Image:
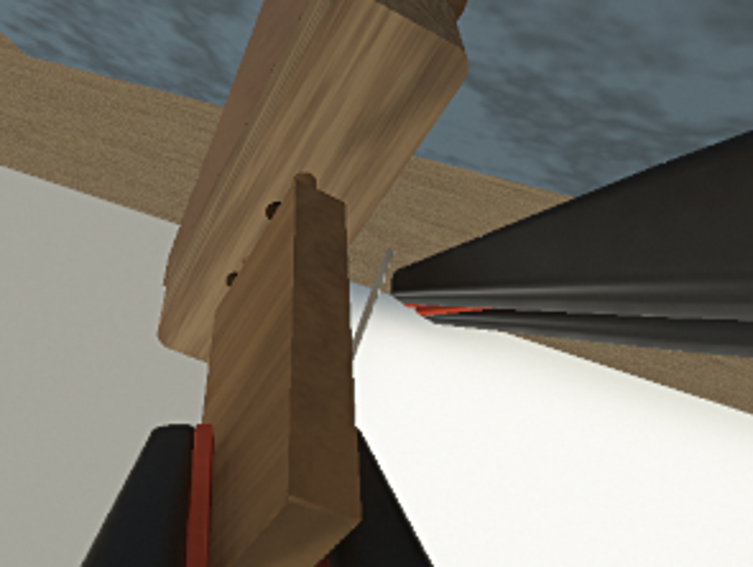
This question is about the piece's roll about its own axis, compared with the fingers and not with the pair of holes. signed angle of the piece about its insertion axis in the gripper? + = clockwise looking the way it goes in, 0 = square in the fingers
+27°
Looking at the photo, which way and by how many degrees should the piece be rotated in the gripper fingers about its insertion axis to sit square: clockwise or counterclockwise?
counterclockwise, 27°
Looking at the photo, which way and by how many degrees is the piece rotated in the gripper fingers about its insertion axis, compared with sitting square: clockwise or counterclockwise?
clockwise, 27°
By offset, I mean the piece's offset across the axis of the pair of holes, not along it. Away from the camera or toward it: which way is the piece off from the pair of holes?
toward
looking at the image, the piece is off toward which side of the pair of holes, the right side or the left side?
the right side
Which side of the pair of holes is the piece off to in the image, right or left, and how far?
Right, 3.7 mm
